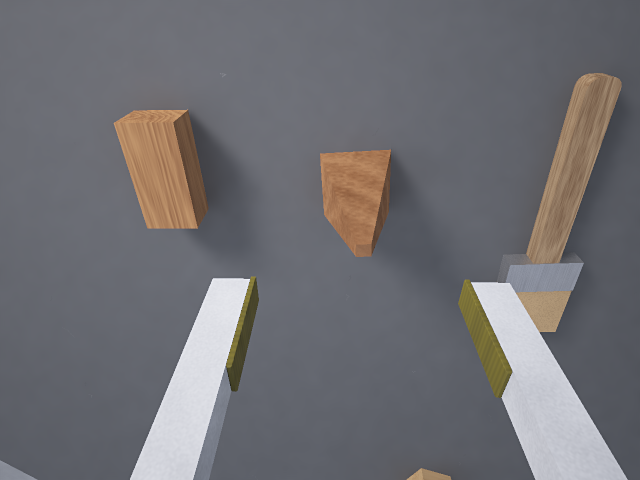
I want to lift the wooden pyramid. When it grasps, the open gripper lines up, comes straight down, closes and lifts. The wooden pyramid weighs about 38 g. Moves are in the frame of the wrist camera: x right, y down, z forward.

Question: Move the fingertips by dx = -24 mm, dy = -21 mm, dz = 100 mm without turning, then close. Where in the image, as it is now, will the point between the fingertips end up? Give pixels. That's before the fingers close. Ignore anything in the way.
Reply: (301, 232)

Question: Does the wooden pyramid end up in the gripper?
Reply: No

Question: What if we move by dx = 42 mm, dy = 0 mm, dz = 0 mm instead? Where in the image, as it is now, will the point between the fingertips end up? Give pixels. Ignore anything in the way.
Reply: (483, 289)

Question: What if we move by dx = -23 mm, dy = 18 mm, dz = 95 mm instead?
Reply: (302, 299)

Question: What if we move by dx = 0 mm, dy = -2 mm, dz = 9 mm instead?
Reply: (356, 280)

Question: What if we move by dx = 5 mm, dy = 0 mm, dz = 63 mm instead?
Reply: (355, 273)
